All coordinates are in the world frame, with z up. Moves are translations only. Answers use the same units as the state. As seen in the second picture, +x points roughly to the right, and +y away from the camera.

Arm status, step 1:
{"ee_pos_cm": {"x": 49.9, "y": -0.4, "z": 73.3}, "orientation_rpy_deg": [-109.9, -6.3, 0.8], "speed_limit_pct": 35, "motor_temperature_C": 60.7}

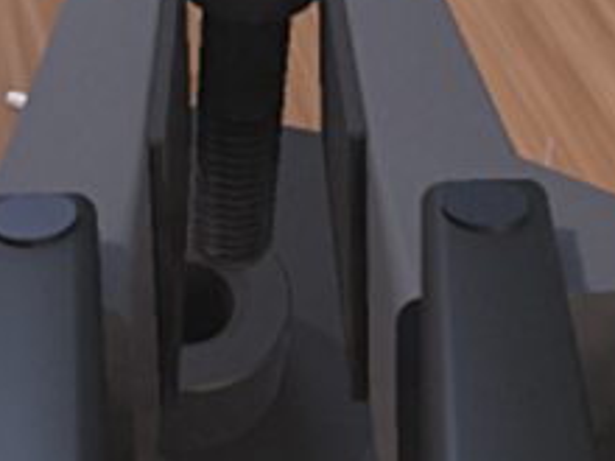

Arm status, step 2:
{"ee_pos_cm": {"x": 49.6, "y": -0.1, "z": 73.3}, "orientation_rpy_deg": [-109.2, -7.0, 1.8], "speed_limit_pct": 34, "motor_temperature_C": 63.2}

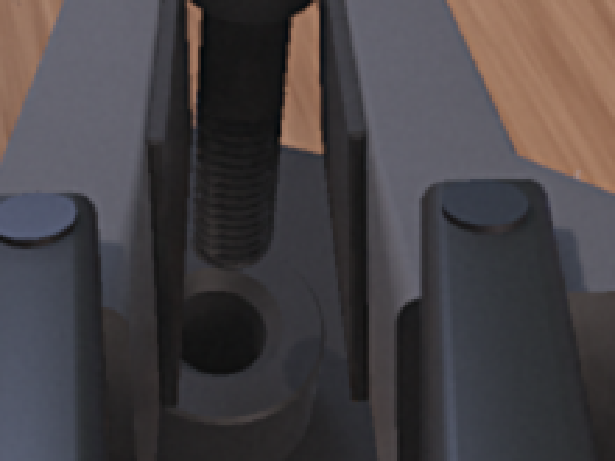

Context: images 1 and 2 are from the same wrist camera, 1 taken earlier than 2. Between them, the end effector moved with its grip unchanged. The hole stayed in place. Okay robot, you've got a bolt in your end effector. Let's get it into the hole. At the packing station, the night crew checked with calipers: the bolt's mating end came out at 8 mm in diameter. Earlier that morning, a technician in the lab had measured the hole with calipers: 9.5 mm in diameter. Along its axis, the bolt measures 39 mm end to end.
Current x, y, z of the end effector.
{"x": 49.6, "y": -0.1, "z": 73.3}

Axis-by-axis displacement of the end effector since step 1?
{"x": -0.3, "y": 0.3, "z": 0.0}

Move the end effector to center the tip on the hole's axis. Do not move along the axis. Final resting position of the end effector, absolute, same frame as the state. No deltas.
{"x": 49.6, "y": -0.2, "z": 73.3}

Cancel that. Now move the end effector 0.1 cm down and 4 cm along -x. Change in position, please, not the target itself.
{"x": -4.0, "y": 0.0, "z": -0.1}
